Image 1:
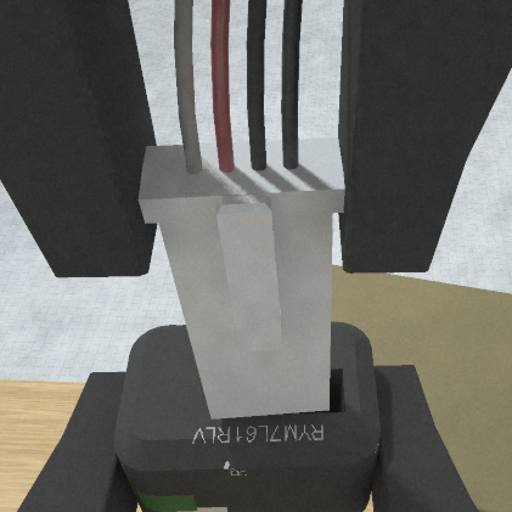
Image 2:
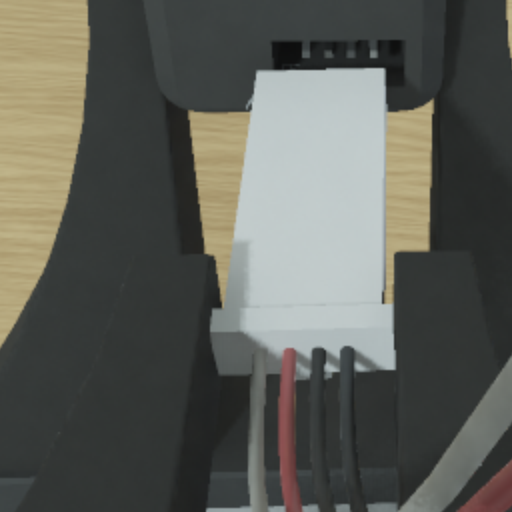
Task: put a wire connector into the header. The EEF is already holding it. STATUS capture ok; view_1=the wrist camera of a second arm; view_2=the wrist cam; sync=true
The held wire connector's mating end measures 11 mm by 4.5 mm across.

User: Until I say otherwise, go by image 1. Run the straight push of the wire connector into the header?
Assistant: No. Swing the wire connector's tail end 2.5° away from the camera, pivoting on its leading end. Roll it 2.5° clockwise, as seen from its tail end. Shift the wire connector 0.15 cm right and 0.13 cm away from the camera. Then guide it straight in.
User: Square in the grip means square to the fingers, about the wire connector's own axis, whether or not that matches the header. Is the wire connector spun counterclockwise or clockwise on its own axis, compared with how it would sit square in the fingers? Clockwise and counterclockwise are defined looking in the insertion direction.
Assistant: counterclockwise
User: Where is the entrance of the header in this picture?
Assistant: (285, 391)
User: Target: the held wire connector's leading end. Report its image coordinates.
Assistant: (270, 395)
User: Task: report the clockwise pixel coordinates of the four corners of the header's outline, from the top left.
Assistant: (227, 371), (342, 368), (345, 412), (224, 415)
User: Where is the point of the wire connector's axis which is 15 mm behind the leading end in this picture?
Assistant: (258, 298)
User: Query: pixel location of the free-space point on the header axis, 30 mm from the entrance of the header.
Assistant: (275, 139)
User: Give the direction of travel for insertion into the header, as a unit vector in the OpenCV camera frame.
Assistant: [-0.03, 0.66, 0.75]
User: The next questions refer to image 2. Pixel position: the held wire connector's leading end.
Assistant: (323, 87)
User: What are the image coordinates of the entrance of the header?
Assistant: (339, 64)
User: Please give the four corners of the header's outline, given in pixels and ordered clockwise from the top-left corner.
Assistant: (271, 40), (405, 40), (405, 87), (274, 87)
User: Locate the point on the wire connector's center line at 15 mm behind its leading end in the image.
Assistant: (314, 211)
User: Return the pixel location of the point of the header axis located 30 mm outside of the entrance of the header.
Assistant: (332, 328)
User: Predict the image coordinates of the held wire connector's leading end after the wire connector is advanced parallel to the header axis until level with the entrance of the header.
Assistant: (323, 76)
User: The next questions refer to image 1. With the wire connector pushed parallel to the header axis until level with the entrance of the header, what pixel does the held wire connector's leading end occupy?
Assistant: (270, 403)
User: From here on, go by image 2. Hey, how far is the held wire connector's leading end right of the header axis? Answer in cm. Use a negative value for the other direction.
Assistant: -0.14
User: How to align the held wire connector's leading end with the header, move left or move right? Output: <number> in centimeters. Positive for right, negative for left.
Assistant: 0.14
